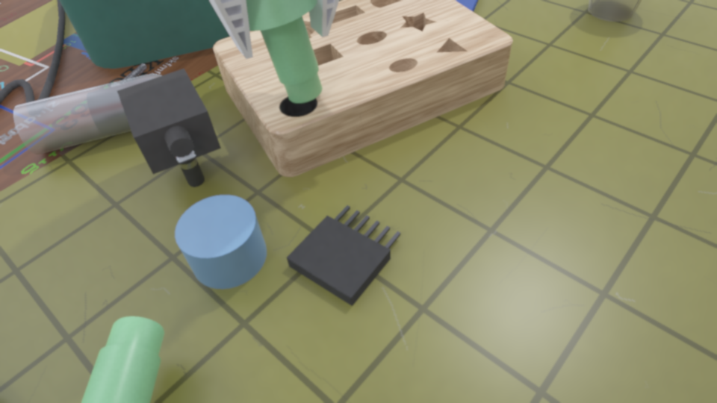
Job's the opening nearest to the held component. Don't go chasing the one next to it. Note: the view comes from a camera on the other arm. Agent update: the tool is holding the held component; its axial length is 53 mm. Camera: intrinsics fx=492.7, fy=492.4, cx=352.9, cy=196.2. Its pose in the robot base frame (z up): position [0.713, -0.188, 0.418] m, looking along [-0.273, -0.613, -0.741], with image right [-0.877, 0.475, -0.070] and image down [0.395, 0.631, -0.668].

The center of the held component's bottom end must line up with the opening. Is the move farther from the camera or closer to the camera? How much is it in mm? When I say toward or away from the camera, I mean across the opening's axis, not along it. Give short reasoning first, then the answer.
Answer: Lower end at [306, 93], opening at [298, 104]
Gap along the axis ≈ 1.8 mm
Pushed straight in, it lands at [306, 97]
Its miss has a component of 6.3 px farther from the camera
Scale that way ≈ 1.33 px/mm
Offset = 6.3 / 1.33 = 4.7 mm
So: closer, 4.7 mm
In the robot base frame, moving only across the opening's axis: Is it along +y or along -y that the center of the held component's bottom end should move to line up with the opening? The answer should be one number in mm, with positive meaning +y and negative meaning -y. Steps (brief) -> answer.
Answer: Move right ≈ -4.3 mm, along [-0.95, 0.31, 0.00]
Move farther from the camera ≈ -4.7 mm, along [-0.31, -0.95, 0.00]
y: -4.3 × 0.31 + -4.7 × -0.95 = 3.1 mm
So: 3.1
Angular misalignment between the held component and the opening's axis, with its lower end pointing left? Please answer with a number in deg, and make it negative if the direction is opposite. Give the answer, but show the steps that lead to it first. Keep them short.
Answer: Lower end at [306, 93]
30 mm back along its center line: [283, 30]
If it were straight, that would be at [295, 33]
The difference has a component of 11.2 px left
At about 2.44 px/mm, that's 11.2 / 2.44 = 4.6 mm
Its top leans asin(4.6 / 30) = 9° that way, so its lower end points right
So: -9
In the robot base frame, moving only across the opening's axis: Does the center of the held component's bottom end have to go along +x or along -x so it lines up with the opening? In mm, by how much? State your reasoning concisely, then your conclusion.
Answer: Move right ≈ -4.3 mm, along [-0.95, 0.31, 0.00]
Move farther from the camera ≈ -4.7 mm, along [-0.31, -0.95, 0.00]
x: -4.3 × -0.95 + -4.7 × -0.31 = 5.5 mm
So: +x, 5.5 mm
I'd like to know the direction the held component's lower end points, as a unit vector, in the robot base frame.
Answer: [-0.10, 0.20, -0.98]
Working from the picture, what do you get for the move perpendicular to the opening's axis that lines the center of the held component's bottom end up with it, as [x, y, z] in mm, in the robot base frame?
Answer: [5.5, 3.2, 0.0]
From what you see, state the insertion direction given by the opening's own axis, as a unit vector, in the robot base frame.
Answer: [0.00, 0.00, -1.00]
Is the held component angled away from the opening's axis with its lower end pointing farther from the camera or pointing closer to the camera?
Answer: closer
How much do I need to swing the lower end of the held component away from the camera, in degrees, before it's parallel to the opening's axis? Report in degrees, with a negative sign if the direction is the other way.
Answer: 9
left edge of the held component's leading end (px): [290, 98]
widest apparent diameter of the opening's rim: 37 px
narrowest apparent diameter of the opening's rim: 22 px
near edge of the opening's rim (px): [300, 116]
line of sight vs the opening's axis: 53°
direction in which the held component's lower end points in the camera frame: [0.25, 0.74, 0.63]
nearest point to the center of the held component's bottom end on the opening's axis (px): [297, 101]
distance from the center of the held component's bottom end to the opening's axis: 6.4 mm
